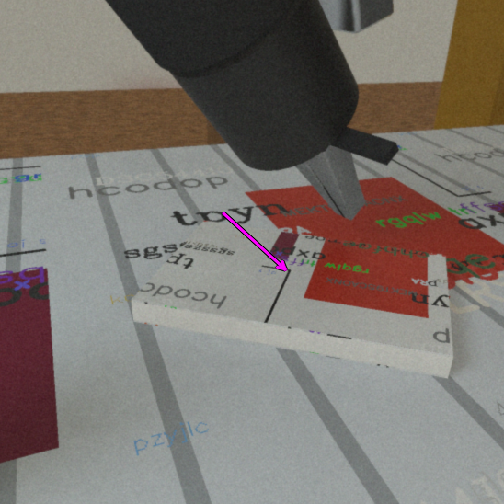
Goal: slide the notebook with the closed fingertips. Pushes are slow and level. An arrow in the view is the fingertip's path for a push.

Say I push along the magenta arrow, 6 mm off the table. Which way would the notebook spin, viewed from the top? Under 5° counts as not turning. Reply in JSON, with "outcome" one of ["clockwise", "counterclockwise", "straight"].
{"outcome": "counterclockwise"}
